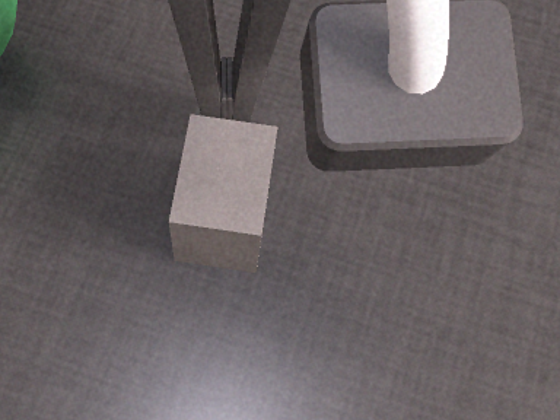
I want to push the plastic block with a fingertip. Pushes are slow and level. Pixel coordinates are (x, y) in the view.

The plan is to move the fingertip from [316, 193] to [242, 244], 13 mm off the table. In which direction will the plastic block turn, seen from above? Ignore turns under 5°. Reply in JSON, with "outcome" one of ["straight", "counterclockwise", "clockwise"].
{"outcome": "clockwise"}

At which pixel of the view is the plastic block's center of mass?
[224, 196]
